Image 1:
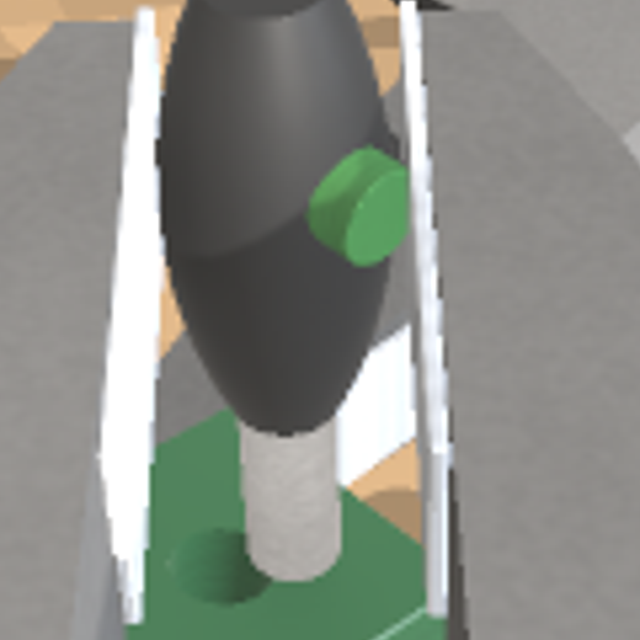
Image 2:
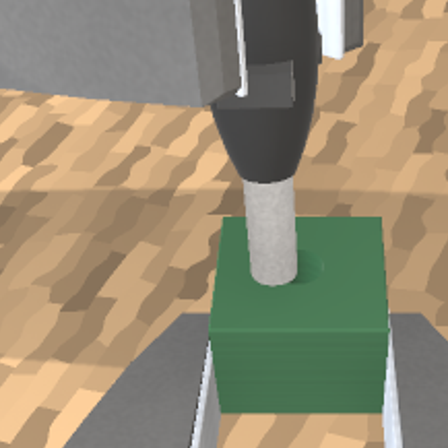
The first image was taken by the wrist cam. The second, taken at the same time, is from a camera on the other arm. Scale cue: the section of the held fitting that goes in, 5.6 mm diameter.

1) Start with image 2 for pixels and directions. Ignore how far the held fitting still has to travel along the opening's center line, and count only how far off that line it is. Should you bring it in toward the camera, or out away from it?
Out away from it
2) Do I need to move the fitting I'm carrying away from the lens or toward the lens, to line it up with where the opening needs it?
I need to move it away from the lens.
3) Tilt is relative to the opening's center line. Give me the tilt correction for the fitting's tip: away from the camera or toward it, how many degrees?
Away from the camera, 10.2°
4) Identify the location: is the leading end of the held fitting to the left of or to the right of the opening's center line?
left
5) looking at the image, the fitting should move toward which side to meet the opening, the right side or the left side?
the right side
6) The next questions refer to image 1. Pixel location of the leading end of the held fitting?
[294, 545]
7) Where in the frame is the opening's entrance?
[222, 566]
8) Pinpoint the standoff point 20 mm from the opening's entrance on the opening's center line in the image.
[243, 299]
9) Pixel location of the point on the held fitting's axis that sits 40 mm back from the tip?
[265, 11]
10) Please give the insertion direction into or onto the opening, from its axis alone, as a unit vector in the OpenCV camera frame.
[-0.08, 0.83, 0.55]
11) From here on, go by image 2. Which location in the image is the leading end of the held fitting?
[274, 273]
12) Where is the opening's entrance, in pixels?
[298, 266]
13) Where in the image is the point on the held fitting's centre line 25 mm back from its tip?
[260, 65]
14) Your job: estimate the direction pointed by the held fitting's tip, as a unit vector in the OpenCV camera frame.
[0.02, 0.78, 0.62]
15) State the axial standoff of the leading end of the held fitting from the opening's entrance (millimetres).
1.8 mm
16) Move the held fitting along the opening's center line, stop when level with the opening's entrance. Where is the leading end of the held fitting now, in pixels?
[275, 284]
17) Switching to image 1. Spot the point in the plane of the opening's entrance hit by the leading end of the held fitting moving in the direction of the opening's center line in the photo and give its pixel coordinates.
[292, 567]
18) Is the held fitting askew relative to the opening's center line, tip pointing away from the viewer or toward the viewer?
away
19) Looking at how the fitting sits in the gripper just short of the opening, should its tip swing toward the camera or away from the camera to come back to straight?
Its tip should swing 8.3° toward the camera.
